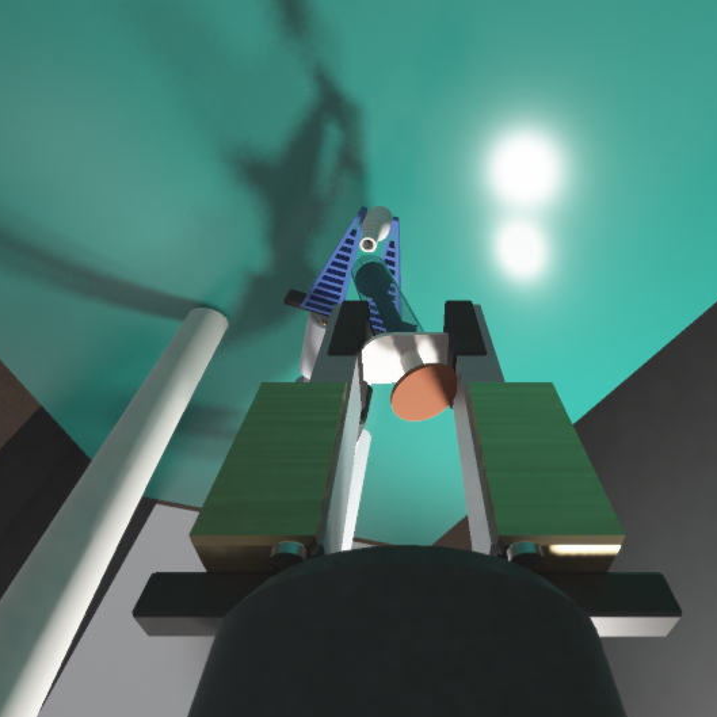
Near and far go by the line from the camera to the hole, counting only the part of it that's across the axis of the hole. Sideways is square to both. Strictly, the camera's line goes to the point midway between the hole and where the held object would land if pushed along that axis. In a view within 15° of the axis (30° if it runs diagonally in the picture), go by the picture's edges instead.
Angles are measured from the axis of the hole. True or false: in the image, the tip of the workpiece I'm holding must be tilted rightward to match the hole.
True
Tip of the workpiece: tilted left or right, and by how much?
Left by 21°
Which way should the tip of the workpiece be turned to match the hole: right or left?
Right
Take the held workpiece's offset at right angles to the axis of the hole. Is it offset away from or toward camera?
Away
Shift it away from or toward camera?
Toward
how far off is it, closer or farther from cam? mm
farther, 2 mm
